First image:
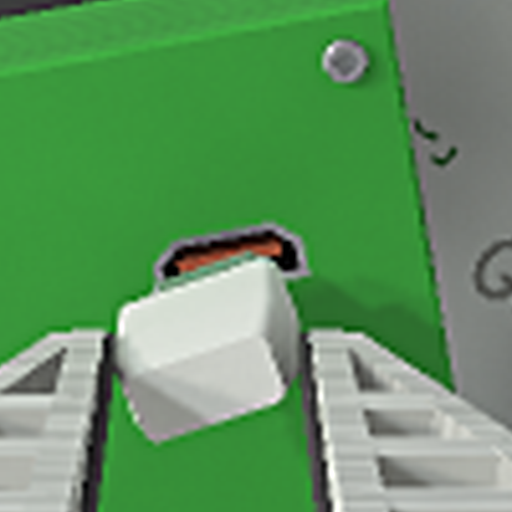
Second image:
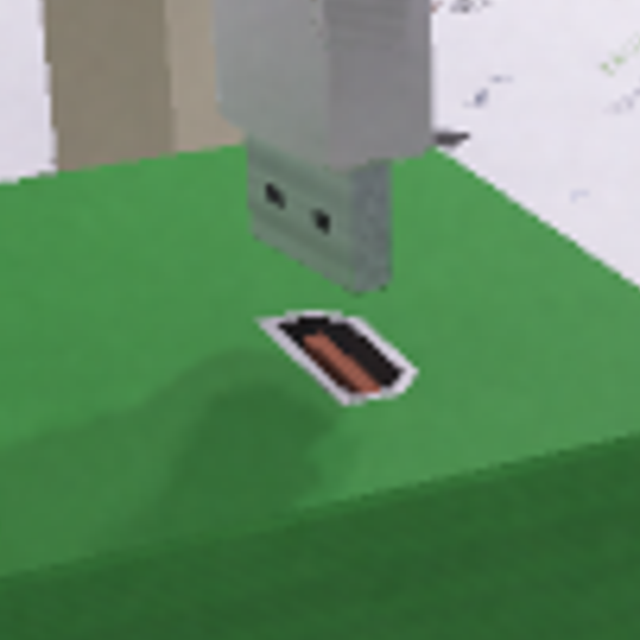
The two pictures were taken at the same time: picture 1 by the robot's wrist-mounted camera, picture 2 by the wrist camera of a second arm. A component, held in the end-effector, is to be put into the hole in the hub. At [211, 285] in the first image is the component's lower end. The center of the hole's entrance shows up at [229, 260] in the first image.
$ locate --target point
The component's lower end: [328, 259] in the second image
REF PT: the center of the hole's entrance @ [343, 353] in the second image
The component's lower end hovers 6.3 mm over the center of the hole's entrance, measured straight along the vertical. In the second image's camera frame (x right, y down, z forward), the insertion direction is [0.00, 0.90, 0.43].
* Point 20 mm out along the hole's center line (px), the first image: [229, 332]
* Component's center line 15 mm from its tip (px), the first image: [208, 340]
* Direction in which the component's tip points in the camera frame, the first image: [-0.03, -0.25, 0.97]
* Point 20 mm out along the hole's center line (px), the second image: [331, 76]
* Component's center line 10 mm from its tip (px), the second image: [323, 121]
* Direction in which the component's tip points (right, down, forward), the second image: [0.00, 0.91, 0.42]
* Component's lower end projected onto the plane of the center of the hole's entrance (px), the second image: [332, 343]
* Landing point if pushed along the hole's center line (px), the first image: [211, 263]

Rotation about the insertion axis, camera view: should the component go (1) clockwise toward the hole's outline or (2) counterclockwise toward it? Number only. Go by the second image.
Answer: 1

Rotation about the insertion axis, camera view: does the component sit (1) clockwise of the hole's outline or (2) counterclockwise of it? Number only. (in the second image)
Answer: 2

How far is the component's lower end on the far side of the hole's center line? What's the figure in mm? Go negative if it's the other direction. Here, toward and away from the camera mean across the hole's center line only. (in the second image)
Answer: 1.8

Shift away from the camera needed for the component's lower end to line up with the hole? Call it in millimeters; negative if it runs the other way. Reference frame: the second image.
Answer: -1.8
